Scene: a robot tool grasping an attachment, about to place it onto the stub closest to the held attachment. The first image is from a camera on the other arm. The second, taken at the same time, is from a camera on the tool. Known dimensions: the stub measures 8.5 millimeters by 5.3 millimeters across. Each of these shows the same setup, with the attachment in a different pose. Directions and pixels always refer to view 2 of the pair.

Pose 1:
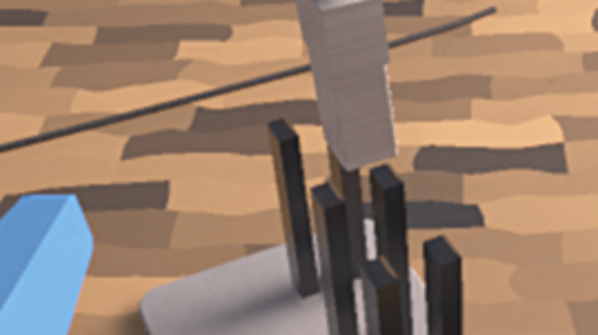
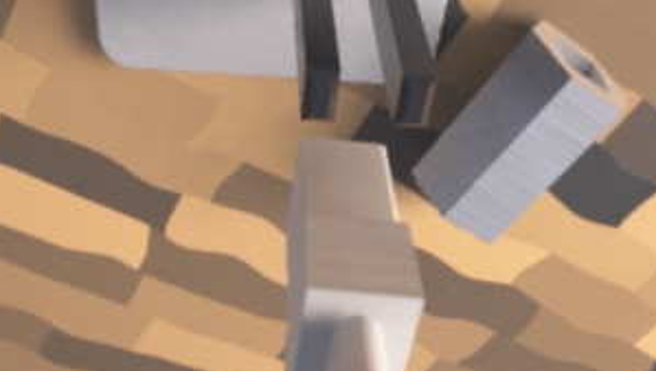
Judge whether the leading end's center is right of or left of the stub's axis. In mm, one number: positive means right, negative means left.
0.5
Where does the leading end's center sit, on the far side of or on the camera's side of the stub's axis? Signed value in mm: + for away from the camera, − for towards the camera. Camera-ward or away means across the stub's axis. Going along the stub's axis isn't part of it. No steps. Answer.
-3.6
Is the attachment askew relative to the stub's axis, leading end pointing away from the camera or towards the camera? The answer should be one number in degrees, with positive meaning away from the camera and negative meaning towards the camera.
5
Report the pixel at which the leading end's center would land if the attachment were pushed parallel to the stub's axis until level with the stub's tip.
x=322, y=77
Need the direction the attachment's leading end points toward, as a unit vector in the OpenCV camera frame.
[0.00, -0.69, 0.73]

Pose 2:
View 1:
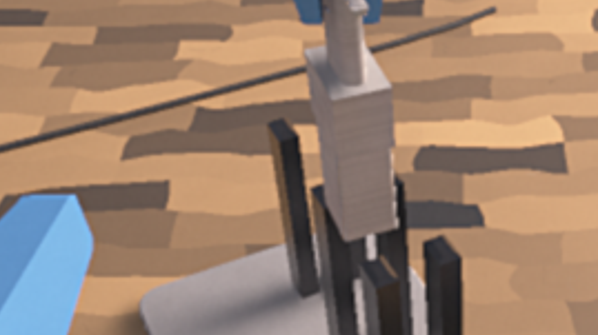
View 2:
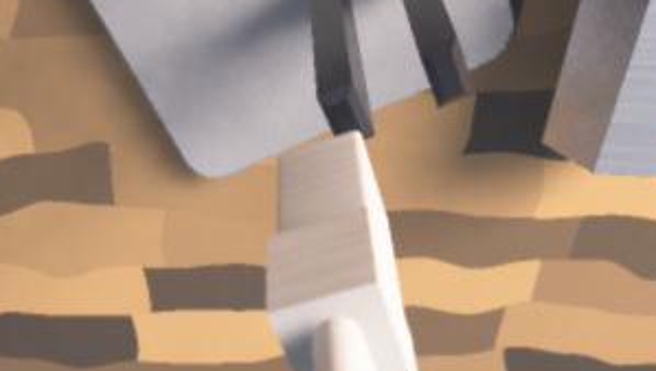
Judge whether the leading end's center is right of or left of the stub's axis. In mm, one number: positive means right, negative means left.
-2.7
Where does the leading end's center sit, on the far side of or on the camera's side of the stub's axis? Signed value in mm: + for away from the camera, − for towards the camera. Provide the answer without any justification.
1.3
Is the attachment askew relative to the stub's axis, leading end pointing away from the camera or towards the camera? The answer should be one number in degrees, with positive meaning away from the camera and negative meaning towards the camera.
0
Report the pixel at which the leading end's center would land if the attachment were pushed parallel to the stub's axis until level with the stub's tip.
x=328, y=132
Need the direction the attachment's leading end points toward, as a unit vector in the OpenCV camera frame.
[0.00, -0.69, 0.73]
